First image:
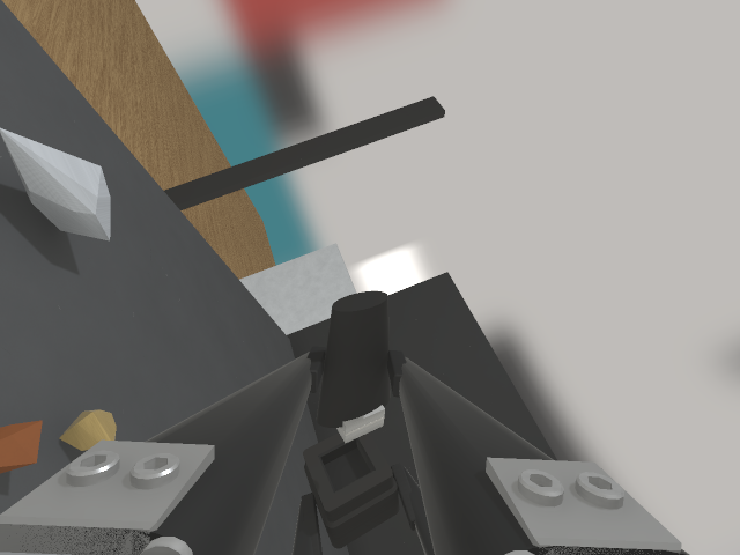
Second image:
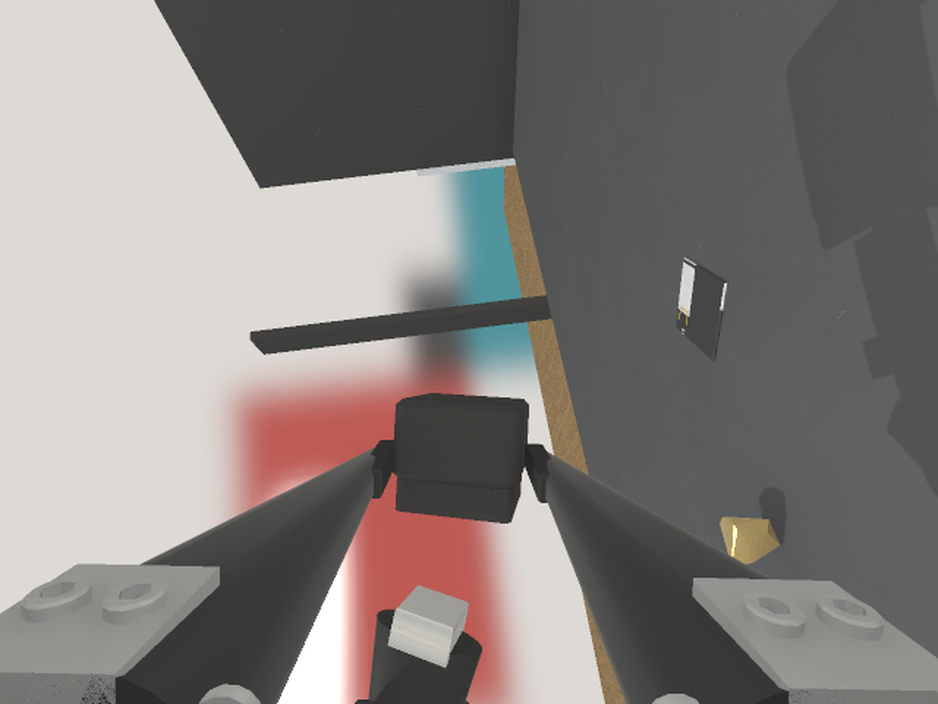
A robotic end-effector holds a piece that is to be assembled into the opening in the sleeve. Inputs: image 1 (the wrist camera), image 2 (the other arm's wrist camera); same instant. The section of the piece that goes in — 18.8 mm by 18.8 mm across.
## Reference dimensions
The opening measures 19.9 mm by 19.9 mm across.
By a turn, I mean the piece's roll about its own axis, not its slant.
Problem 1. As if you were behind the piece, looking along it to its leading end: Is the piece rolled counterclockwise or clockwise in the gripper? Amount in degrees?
31° counterclockwise

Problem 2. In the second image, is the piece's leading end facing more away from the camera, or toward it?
Toward

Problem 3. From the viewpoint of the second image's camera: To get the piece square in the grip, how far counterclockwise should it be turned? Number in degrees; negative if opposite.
31

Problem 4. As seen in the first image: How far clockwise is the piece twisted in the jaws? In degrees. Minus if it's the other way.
-31
